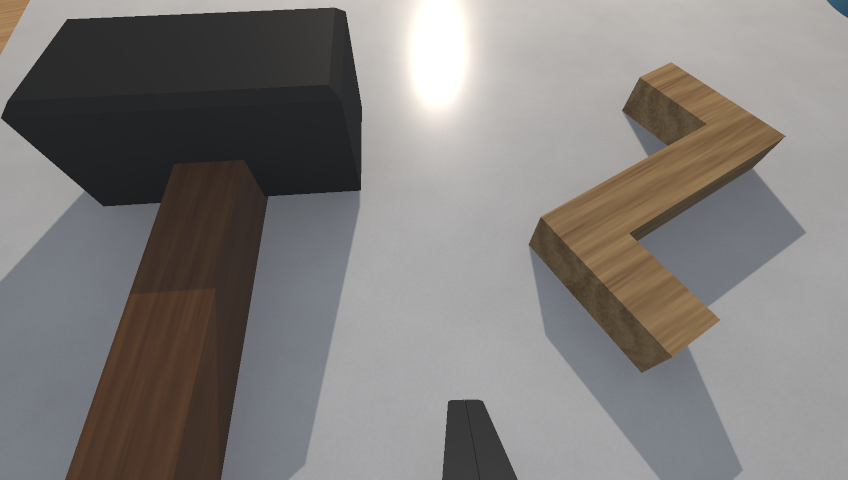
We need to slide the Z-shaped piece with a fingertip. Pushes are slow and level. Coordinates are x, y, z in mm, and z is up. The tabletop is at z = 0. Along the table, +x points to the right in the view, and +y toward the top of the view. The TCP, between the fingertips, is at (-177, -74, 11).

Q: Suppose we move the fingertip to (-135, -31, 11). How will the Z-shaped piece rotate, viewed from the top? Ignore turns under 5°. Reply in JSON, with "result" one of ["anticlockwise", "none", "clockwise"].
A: {"result": "none"}

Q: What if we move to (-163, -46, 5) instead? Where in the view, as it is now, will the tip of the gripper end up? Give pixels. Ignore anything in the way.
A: (506, 311)

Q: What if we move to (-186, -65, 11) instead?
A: (429, 371)
